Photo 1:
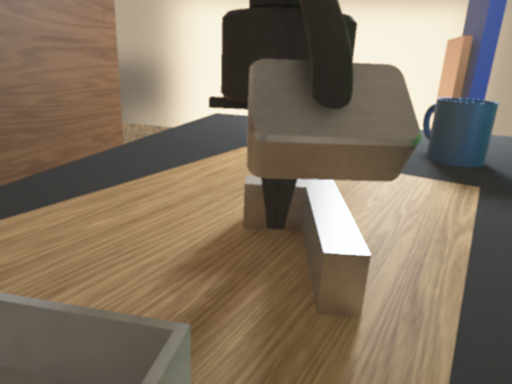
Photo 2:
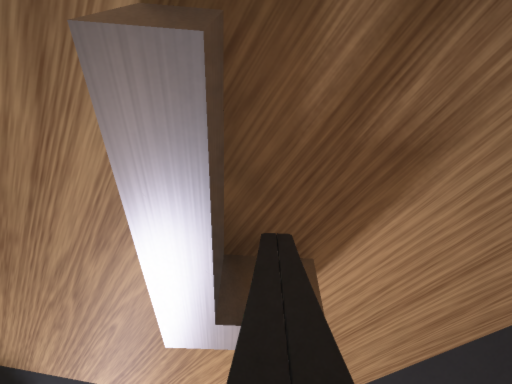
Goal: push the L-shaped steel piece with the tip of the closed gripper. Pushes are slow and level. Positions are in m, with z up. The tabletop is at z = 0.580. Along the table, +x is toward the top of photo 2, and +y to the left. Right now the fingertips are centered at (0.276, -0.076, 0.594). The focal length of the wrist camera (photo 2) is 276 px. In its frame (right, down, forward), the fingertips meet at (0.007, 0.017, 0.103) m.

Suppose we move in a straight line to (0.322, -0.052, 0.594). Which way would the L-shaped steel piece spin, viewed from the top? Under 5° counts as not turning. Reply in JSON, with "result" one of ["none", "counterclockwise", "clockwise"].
{"result": "counterclockwise"}

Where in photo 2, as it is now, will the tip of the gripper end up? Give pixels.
(191, 119)

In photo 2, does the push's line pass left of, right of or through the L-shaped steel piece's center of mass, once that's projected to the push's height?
Right of it
